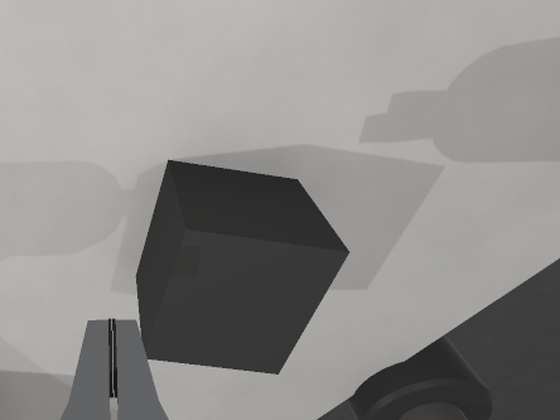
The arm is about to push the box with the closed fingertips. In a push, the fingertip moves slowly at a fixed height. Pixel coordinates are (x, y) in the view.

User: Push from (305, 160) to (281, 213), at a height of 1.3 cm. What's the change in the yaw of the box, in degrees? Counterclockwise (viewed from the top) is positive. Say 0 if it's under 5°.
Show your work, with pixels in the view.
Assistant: In the view, it goes mostly down.
The center of mass is at (222, 266). Projected to the push's height, it's at (215, 245).
The push's line passes right of the center of mass.
Pushing down, right of the center of mass, turns it clockwise.
Answer: -8
